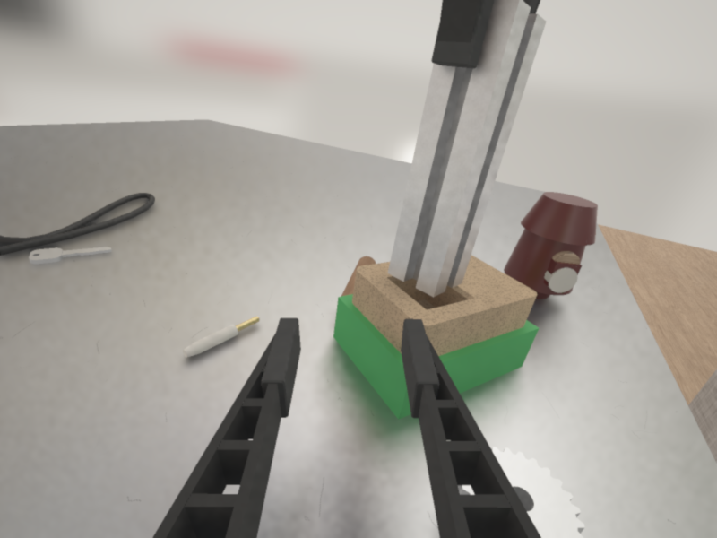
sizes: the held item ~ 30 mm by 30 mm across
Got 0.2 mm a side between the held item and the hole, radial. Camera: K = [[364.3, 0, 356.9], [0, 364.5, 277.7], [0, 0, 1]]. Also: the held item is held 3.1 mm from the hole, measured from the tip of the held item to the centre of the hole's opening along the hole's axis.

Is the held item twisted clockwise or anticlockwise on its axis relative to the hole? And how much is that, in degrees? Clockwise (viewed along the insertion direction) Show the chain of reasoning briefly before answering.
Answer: Across its leading end, its midline runs from (403, 267) to (448, 289)
Matched to the hole, that would run from (408, 266) to (443, 291)
So it's rolled about 16° anticlockwise
Final answer: Anticlockwise, 16 degrees

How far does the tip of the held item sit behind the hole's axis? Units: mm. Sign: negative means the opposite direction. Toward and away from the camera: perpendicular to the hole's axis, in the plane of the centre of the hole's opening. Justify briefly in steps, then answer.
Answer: Leading end at (425, 278), hole at (430, 287)
Gap along the axis ≈ 3.1 mm
Pushed straight in, it lands at (423, 283)
Its miss has a component of 2.6 px away from the viewer
Scale that way ≈ 0.82 px/mm
Offset = 2.6 / 0.82 = 3.2 mm
Final answer: 3.2

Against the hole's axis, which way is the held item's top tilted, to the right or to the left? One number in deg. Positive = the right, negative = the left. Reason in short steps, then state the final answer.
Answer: Leading end at (425, 278)
50 mm back along its center line: (449, 188)
If it were straight, that would be at (447, 188)
The difference has a component of 2.0 px to the right
At about 2.08 px/mm, that's 2.0 / 2.08 = 1.0 mm
Its top leans asin(1.0 / 50) = 1° that way, so its leading end points to the left
Final answer: 1

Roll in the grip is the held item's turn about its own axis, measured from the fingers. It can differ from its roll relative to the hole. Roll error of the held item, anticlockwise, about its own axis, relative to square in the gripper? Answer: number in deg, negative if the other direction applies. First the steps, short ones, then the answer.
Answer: Across its leading end, its midline runs from (403, 267) to (448, 289)
Square in the fingers, that would run from (403, 267) to (448, 289)
So it's rolled about 0°
Final answer: 0

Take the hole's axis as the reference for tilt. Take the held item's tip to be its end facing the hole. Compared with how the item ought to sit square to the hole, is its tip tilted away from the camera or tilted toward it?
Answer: Toward it

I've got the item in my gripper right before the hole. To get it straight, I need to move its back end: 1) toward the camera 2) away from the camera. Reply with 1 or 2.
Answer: 1

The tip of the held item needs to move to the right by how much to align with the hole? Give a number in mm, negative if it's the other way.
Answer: 3.8

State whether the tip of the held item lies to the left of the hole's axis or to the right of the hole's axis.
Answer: Left
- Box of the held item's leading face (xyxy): [387, 262, 462, 297]
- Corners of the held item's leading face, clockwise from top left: (387, 273), (418, 262), (462, 283), (433, 297)
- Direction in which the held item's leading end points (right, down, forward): [-0.16, 0.89, 0.43]
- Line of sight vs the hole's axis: 63 degrees
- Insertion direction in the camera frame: [-0.13, 0.87, 0.47]
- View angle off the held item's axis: 67 degrees
